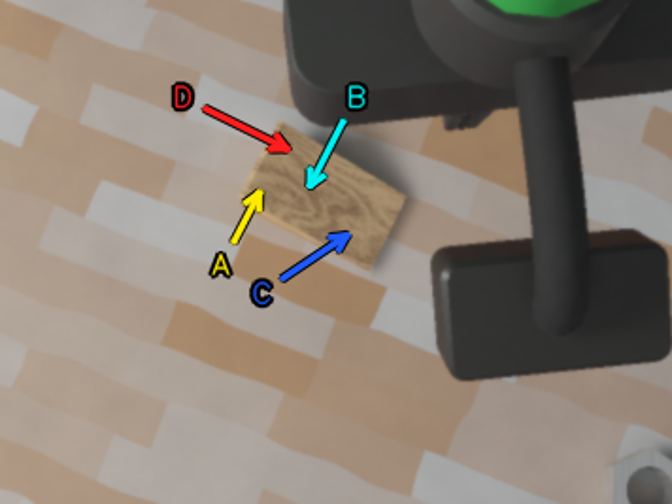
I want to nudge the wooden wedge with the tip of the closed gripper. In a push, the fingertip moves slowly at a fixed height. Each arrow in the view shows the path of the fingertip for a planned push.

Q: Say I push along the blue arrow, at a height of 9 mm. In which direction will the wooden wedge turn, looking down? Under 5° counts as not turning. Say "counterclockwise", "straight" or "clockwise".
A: counterclockwise

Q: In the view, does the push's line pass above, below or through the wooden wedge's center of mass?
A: Below it

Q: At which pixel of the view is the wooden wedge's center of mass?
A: [306, 190]

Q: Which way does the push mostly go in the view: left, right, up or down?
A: right
